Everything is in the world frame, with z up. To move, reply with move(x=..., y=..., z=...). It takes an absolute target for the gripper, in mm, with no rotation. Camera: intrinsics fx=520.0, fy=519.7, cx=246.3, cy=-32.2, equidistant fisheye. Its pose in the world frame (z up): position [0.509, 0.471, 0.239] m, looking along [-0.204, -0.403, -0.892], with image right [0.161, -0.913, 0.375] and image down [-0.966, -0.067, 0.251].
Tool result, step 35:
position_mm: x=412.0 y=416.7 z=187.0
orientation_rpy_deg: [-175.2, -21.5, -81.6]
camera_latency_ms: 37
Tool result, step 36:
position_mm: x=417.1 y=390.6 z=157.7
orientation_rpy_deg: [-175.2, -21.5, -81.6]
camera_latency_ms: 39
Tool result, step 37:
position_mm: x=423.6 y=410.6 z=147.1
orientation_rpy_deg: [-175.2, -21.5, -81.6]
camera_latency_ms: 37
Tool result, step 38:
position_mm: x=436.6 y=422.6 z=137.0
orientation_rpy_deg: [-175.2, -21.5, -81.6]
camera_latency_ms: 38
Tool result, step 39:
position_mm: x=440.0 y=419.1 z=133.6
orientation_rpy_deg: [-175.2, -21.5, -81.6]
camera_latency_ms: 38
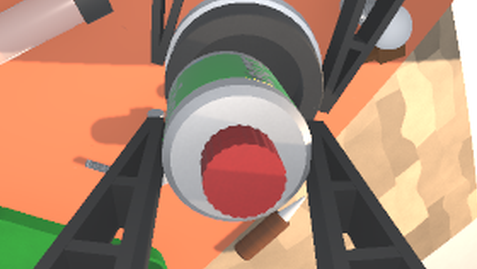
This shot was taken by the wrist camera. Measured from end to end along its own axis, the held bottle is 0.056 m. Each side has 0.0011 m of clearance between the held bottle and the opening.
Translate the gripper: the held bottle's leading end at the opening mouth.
move(x=444.4, y=413.0, z=132.4)

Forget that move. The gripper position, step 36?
x=417.1 y=390.6 z=157.7

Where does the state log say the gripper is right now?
x=440.0 y=419.1 z=133.6
